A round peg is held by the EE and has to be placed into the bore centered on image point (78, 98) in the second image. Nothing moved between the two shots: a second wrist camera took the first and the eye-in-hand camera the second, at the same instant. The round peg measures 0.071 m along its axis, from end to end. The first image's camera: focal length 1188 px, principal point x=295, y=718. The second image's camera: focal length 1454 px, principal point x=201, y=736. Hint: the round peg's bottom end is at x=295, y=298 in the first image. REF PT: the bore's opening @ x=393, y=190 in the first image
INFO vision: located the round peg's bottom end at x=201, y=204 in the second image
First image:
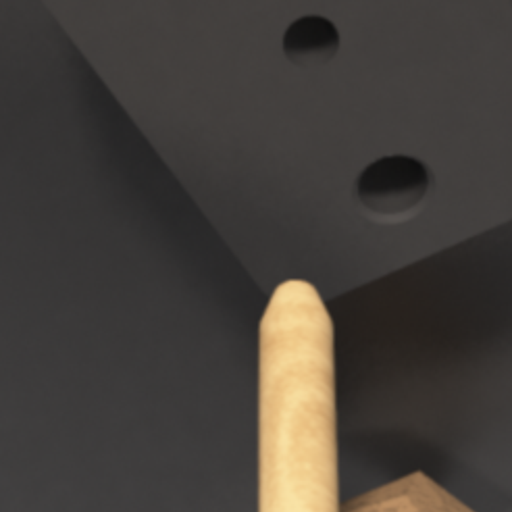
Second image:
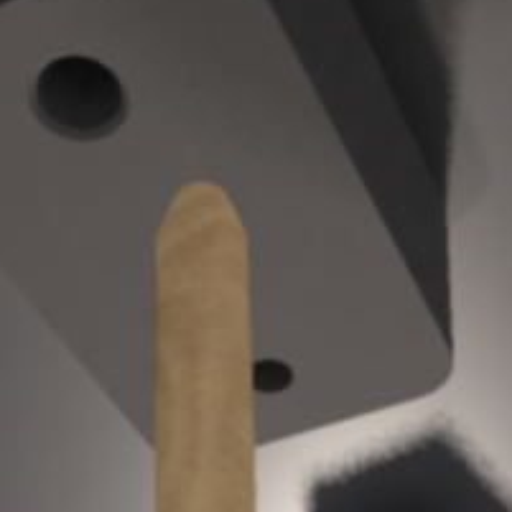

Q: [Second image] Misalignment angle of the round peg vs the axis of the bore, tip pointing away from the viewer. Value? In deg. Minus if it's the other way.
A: -1
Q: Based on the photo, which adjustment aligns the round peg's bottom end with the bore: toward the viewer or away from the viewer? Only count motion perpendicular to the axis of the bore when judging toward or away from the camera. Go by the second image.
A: Away
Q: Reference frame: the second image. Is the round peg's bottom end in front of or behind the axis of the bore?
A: In front
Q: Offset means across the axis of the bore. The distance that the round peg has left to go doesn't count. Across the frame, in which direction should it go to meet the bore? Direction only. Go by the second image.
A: left
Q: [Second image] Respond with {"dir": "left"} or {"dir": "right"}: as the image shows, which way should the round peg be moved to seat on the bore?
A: {"dir": "left"}
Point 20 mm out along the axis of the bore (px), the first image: x=413, y=323
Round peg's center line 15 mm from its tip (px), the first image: x=297, y=404
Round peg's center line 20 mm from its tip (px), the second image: x=203, y=382
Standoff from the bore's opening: 14.5 mm
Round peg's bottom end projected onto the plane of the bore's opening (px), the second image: x=208, y=93
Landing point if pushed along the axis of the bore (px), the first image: x=287, y=202
